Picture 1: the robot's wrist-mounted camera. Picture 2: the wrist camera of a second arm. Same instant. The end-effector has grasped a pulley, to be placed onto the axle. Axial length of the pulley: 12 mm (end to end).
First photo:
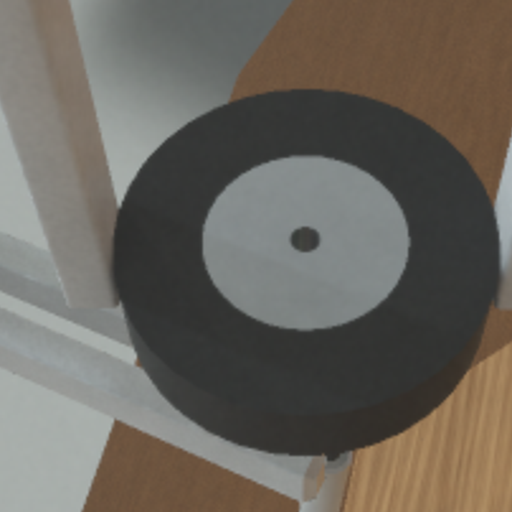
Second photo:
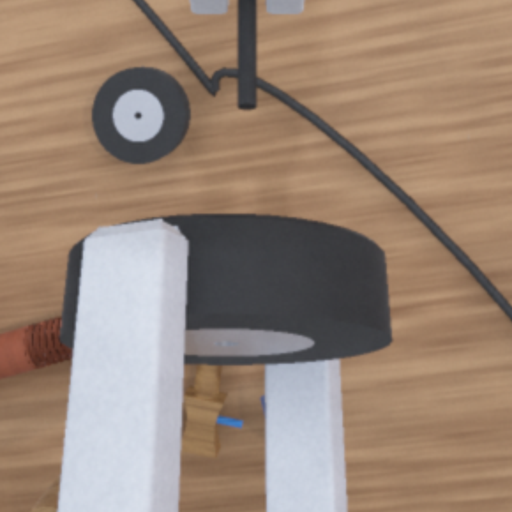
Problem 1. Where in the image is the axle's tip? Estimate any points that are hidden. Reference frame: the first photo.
(344, 383)
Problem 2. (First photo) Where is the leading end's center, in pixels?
(305, 292)
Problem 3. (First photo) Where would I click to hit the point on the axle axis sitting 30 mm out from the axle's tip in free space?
(365, 274)
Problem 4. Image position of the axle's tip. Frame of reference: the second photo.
(247, 106)
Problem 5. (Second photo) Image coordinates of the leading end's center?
(227, 256)
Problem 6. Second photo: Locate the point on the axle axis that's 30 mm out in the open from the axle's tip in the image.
(247, 299)
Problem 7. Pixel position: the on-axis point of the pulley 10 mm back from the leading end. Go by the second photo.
(226, 330)
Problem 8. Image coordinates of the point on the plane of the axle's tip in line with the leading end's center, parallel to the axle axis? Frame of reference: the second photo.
(229, 92)
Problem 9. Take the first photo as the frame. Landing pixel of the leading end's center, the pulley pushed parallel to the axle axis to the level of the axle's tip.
(295, 380)
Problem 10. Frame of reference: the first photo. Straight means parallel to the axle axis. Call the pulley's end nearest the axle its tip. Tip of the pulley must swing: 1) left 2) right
1
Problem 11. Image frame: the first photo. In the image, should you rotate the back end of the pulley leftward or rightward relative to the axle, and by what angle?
Rightward, 3°
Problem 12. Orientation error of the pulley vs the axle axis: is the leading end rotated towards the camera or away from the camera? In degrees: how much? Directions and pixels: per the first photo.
towards, 1°
